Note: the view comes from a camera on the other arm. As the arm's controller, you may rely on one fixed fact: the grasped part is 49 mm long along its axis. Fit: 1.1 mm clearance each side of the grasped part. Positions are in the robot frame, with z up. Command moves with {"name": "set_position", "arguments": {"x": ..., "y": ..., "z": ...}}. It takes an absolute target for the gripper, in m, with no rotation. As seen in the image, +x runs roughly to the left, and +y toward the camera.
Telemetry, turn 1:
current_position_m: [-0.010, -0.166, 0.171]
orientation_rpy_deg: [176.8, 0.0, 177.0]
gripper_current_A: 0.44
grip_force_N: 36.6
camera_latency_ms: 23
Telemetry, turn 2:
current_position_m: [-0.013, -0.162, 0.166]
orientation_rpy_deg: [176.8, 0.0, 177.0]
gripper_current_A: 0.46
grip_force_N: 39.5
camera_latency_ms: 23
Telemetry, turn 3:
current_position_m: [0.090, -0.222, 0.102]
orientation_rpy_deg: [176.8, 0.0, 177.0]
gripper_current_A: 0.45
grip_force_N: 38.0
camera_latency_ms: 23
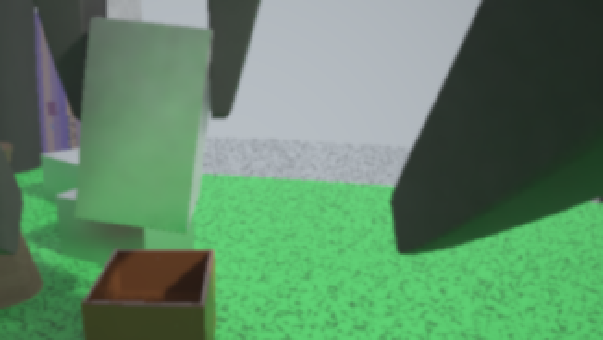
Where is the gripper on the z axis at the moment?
0.102

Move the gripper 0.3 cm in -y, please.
{"name": "set_position", "arguments": {"x": 0.090, "y": -0.225, "z": 0.102}}
